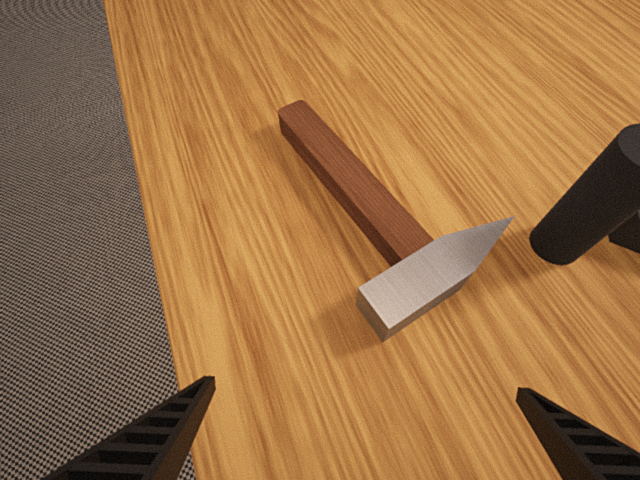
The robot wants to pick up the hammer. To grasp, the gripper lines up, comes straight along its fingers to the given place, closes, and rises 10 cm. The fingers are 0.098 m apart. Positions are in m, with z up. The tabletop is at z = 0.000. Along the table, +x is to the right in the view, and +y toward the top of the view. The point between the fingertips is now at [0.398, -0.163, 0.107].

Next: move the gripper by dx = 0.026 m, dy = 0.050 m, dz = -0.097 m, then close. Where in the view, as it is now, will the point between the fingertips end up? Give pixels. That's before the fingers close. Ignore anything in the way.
[389, 327]

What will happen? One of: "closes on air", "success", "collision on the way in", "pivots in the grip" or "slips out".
slips out
